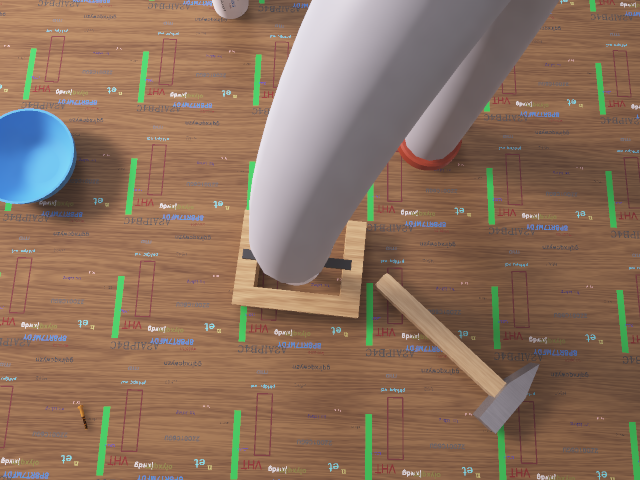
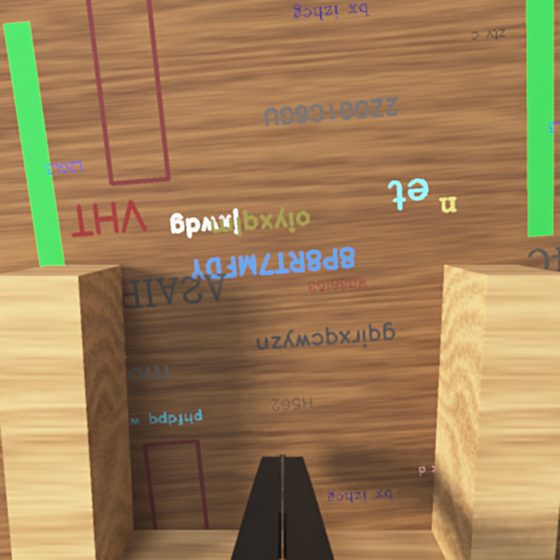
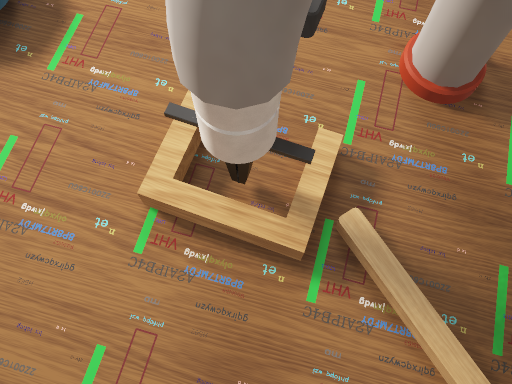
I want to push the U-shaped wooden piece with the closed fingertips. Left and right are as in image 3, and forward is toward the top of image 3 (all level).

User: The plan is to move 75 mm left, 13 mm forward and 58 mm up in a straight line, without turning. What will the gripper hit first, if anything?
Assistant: Nothing
